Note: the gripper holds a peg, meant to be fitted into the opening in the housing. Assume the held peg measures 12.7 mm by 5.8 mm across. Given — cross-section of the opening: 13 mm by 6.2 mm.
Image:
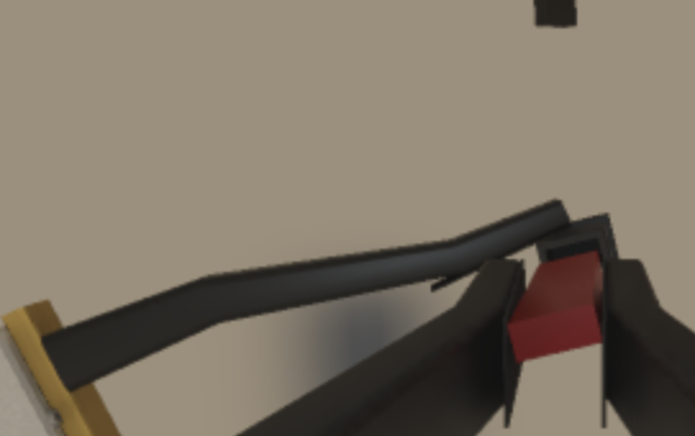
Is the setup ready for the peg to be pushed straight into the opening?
Yes. It's lined up and straight, so slide it straight in.
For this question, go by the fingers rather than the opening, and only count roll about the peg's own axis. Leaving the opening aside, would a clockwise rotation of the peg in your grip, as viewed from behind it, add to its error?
No
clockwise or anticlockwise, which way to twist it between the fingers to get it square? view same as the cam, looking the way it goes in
clockwise
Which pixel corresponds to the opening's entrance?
(574,256)
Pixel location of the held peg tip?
(571,270)
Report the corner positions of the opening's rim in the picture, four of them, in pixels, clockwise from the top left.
(544,250), (597,237), (604,262), (550,275)
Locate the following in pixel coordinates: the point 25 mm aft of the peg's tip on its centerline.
(567,285)
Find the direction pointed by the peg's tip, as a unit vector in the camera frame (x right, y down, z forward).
[0.02, -0.12, 0.99]
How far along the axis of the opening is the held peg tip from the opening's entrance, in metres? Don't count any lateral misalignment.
Unclear from nearly end-on: about 0.0220 to 0.0500 m. A side view would help.
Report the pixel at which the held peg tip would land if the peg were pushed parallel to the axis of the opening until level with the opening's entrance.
(575,256)
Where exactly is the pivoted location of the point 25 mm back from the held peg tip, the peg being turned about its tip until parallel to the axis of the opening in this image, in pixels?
(566,285)
